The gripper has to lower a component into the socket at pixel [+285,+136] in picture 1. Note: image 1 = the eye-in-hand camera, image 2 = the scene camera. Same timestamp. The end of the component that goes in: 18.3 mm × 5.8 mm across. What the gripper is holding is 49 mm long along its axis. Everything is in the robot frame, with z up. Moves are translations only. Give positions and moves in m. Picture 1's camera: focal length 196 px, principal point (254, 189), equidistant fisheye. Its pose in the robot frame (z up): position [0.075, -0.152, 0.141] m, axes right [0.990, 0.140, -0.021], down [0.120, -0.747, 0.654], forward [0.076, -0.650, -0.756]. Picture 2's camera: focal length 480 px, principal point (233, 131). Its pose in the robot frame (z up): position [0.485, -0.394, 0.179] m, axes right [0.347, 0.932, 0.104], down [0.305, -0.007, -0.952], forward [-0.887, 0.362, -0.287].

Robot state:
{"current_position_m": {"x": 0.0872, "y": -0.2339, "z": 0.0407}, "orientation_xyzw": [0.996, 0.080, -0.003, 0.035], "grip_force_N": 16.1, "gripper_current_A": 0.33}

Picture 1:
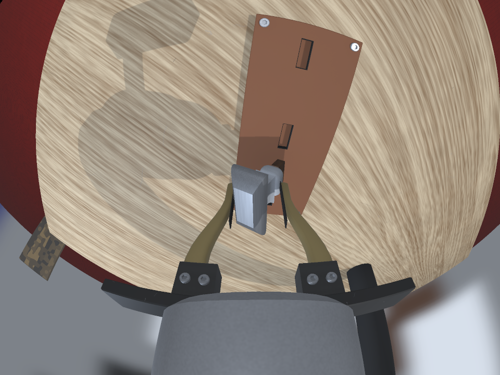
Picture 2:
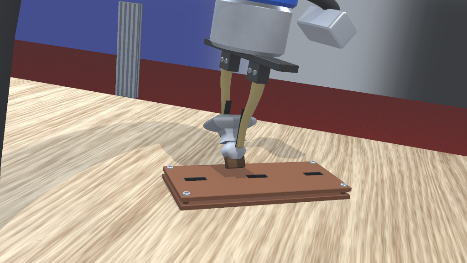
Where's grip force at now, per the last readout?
16.1 N
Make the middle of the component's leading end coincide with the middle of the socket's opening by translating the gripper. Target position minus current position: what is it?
{"x": -0.0008, "y": 0.0233, "z": -0.0096}
